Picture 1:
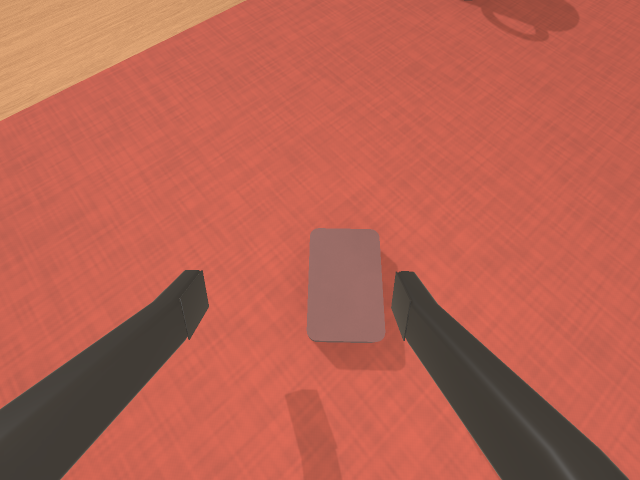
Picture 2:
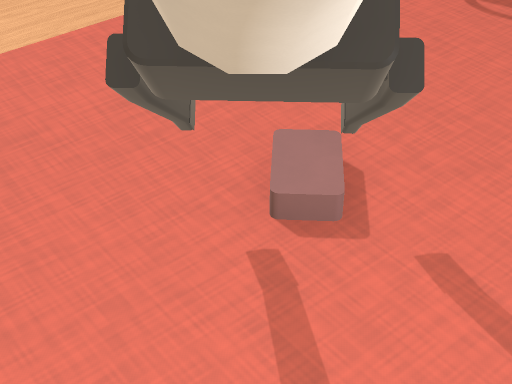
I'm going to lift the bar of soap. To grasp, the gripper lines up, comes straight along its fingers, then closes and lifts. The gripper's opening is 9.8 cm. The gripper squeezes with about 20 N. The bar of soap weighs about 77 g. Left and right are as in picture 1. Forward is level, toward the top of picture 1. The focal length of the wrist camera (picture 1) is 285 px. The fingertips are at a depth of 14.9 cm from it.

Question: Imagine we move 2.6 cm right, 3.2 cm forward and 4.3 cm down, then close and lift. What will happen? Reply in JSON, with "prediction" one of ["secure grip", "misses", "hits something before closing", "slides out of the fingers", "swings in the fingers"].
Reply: {"prediction": "secure grip"}
